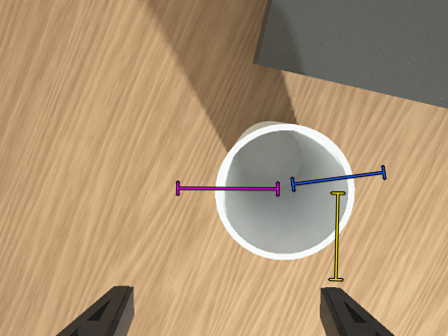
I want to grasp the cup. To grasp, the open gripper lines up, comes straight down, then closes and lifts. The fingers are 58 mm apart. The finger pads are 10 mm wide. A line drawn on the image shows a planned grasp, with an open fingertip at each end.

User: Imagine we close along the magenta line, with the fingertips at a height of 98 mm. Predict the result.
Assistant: The fingers miss it, and close on air.
